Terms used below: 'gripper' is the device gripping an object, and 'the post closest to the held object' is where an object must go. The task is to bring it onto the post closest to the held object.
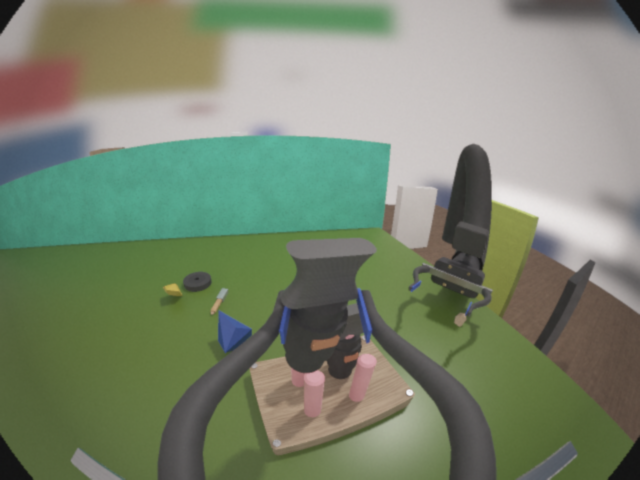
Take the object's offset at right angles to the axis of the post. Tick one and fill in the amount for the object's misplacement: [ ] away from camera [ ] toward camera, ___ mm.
Toward camera, 2.9 mm
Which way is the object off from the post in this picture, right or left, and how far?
Left, 6.6 mm
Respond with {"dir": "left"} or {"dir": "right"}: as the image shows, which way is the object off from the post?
{"dir": "left"}
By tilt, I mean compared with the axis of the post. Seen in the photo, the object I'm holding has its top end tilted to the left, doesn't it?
No
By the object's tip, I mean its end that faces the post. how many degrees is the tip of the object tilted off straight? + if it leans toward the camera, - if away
-9°
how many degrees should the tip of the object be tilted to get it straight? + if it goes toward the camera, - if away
+9°
